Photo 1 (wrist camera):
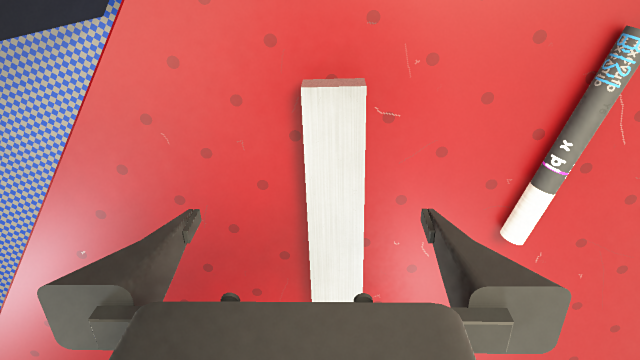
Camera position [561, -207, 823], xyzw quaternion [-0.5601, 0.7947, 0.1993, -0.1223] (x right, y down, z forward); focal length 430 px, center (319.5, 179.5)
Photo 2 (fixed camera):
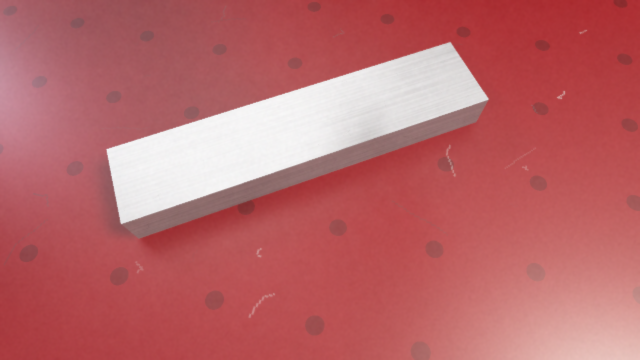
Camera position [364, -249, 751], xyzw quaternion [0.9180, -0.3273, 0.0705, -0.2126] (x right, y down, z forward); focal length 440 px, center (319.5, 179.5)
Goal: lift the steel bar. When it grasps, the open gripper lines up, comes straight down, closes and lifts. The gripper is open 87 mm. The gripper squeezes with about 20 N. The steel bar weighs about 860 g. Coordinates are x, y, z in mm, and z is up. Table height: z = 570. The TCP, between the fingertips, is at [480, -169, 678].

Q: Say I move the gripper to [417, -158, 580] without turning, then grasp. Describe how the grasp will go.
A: It's held firmly, and lifts cleanly.

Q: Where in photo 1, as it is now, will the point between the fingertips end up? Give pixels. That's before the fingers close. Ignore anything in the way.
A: [334, 218]

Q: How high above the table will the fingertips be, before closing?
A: 10 mm

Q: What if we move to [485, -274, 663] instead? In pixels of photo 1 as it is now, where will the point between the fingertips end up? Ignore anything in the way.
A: [566, 105]

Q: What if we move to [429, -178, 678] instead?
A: [370, 301]

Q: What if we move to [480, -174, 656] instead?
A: [321, 185]

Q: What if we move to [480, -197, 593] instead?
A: [363, 120]

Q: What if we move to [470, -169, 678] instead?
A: [318, 234]

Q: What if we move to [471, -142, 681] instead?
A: [256, 253]

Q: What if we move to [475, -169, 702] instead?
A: [311, 262]

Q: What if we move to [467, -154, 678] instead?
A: [287, 250]
